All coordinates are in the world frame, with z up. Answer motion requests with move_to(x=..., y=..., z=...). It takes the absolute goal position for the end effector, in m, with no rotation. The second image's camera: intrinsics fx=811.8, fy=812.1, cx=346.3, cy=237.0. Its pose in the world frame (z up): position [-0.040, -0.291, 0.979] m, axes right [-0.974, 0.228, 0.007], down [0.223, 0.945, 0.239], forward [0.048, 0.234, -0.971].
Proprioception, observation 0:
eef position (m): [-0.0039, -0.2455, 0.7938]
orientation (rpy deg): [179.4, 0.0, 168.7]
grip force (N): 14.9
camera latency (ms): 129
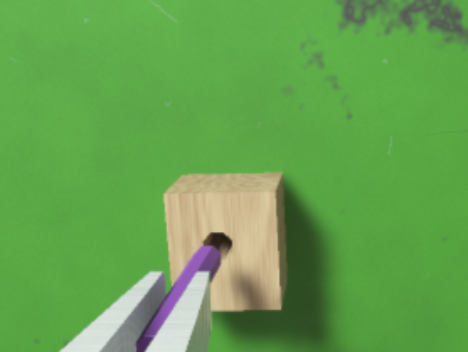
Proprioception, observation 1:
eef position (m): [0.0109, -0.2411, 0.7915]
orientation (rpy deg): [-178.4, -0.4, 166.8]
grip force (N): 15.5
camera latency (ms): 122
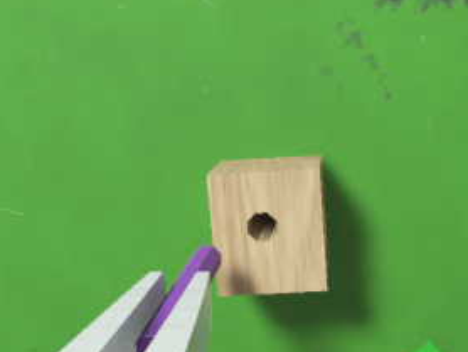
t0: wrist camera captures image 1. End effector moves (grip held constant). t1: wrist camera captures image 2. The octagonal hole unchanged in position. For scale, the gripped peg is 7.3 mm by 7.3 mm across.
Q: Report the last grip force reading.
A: 15.5 N

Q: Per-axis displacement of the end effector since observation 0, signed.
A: [0.0148, 0.0044, -0.0023]

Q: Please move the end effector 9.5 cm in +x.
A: move_to(x=0.1059, y=-0.2411, z=0.7915)
